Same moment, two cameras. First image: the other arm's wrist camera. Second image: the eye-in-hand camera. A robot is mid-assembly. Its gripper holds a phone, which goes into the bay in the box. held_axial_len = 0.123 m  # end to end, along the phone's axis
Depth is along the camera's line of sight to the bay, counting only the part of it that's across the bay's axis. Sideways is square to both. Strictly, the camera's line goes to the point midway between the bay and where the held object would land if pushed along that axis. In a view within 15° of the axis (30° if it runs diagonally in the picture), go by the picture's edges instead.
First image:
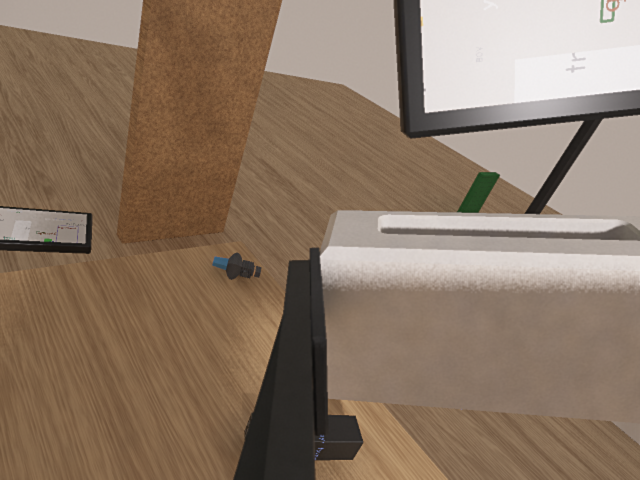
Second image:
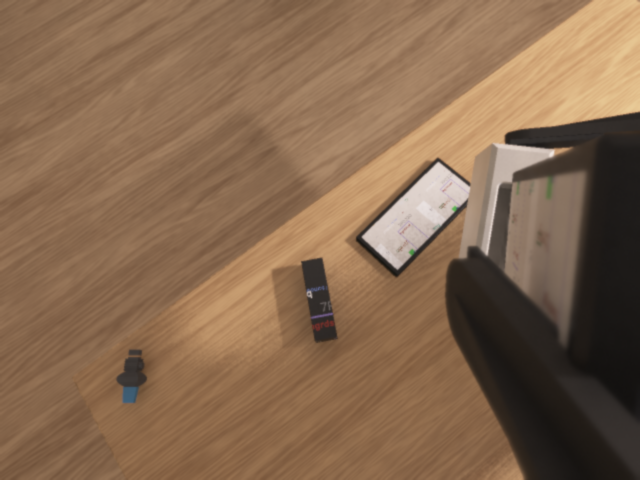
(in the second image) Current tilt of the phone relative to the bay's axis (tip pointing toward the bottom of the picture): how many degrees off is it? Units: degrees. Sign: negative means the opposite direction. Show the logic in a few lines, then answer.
Tip at [518, 244]
50 mm back along its center line: [535, 266]
If it were straight, that would be at [570, 253]
The difference has a component of 13.1 px toward the bottom of the picture
At about 3.63 px/mm, that's 13.1 / 3.63 = 3.6 mm
Its rear end leans asin(3.6 / 50) = 4° that way, so its tip points toward the top of the picture
Answer: -4

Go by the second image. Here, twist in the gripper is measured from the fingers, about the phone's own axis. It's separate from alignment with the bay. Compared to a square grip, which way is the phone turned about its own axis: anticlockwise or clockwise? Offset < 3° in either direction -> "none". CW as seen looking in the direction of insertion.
Clockwise

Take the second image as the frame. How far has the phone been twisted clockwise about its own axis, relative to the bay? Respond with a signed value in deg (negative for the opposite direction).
-5

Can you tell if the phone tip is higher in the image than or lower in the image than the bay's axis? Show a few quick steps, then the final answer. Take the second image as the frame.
Tip at [518, 244], bay at [501, 249]
Gap along the axis ≈ 23.7 mm
Pushed straight in, it lands at [502, 242]
Its miss has a component of 6.9 px toward the top of the picture
Scale that way ≈ 2.29 px/mm
Offset = 6.9 / 2.29 = 3.0 mm
Answer: Higher

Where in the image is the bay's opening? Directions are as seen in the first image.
[503, 226]

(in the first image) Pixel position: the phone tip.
[535, 124]

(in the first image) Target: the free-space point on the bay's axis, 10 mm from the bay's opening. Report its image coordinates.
[509, 186]

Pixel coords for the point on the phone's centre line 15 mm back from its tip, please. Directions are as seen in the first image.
[537, 48]

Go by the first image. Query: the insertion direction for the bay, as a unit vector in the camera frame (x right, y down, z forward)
[0.03, 0.90, 0.43]

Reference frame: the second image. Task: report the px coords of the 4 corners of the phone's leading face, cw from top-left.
[516, 175], [533, 175], [520, 312], [503, 310]

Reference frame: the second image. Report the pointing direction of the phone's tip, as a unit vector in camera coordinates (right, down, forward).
[0.32, -0.11, 0.94]

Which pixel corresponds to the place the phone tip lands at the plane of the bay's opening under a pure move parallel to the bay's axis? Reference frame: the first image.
[517, 227]
